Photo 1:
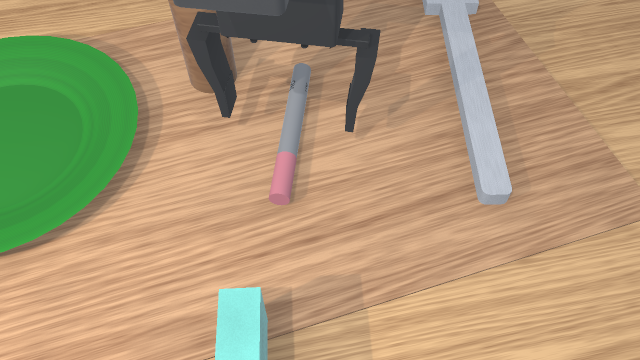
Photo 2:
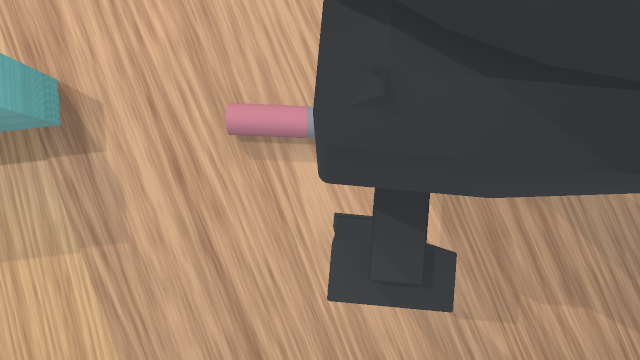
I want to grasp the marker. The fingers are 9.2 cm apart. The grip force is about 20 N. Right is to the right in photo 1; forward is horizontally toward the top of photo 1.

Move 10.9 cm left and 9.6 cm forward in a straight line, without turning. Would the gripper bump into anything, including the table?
Yes
